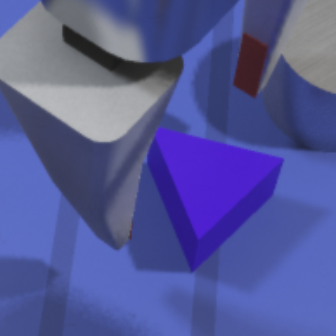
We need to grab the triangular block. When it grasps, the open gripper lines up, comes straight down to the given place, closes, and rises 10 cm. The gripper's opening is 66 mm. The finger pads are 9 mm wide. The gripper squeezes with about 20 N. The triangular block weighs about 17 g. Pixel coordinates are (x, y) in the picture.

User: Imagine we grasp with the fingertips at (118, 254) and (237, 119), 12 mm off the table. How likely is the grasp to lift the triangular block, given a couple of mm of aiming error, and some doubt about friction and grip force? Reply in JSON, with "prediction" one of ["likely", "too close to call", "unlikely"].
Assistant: {"prediction": "too close to call"}
